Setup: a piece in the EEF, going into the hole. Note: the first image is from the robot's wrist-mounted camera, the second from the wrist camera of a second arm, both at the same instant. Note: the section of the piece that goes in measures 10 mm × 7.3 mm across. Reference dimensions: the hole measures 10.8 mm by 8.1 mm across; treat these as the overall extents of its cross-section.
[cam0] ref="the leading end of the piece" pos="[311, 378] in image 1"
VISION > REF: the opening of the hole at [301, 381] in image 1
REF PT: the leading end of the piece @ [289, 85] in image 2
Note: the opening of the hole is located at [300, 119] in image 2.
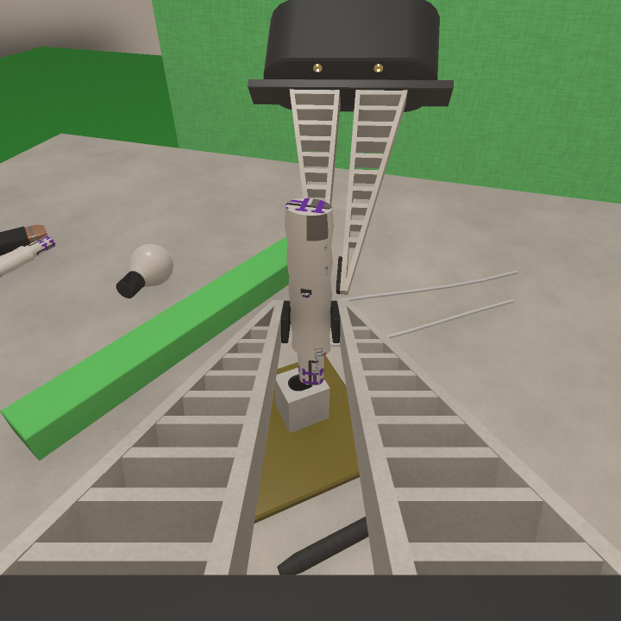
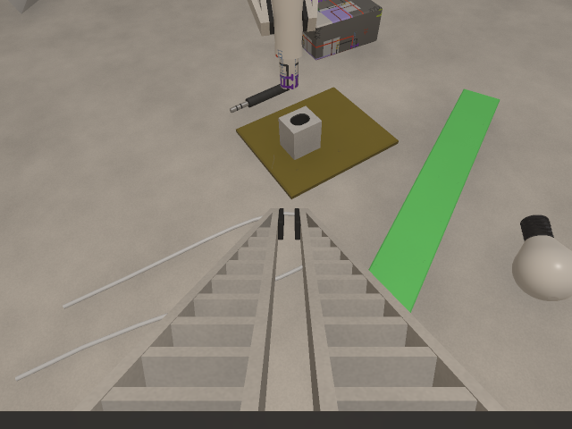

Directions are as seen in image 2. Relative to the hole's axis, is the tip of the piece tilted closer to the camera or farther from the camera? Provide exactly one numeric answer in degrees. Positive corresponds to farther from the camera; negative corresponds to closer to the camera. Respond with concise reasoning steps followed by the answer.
If it were straight, the piece would be seen about 56° from end-on
It's seen about 58° from end-on
Its back end leans 58 - 56 = 2° farther from the camera, so its tip points closer to the camera
=> -2
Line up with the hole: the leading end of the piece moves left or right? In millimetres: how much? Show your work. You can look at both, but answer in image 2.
Tip at [289, 85], hole at [300, 119]
Gap along the axis ≈ 14.9 mm
Pushed straight in, it lands at [290, 108]
Its miss has a component of 9.8 px left
Scale that way ≈ 1.72 px/mm
Offset = 9.8 / 1.72 = 5.7 mm
=> right, 5.7 mm
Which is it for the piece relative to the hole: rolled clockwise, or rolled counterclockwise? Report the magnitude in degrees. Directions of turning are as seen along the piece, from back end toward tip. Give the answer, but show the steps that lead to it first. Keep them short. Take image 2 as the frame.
Across its tip, its midline runs from [280, 85] to [297, 86]
Matched to the hole, that would run from [282, 88] to [296, 83]
So it's rolled about 39° clockwise
=> clockwise, 39°
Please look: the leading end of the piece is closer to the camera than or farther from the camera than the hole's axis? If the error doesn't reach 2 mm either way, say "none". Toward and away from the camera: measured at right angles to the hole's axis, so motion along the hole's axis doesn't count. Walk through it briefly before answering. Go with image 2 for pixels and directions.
Image 2: tip at [289, 85], hole at [300, 119]
Image 1: tip at [311, 378], hole at [301, 381]
Let g be the gap along the axis, d the offset away from image 2's camera, and s the offset to the right in image 2
s ≈ -5.7 mm
In image 2 it looks 18.0 mm out along the axis: 0.77 g + 0.64 d + 0.01 s = 18.0
In image 1 it looks 1.4 mm out along the axis: 0.65 g - 0.75 d + 0.12 s = 1.4
Solving: g = 15.0 mm, d = 10.2 mm
=> farther
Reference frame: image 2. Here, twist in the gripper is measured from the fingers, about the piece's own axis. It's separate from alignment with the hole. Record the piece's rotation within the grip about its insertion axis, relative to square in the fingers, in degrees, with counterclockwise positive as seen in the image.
-14°
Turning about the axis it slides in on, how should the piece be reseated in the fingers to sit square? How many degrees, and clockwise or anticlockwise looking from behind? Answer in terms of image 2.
14 degrees anticlockwise
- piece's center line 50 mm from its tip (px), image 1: [309, 276]
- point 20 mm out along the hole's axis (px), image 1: [300, 348]
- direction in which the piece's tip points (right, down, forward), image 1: [0.01, 0.74, 0.67]
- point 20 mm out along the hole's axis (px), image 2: [299, 88]
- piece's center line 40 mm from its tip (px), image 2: [287, 7]
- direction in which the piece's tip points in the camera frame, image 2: [0.02, 0.60, 0.80]
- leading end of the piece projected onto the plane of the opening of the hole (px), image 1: [311, 402]
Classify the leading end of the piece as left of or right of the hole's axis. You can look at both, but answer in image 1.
right
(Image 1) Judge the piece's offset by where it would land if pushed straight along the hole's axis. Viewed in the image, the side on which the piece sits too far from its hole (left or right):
Right
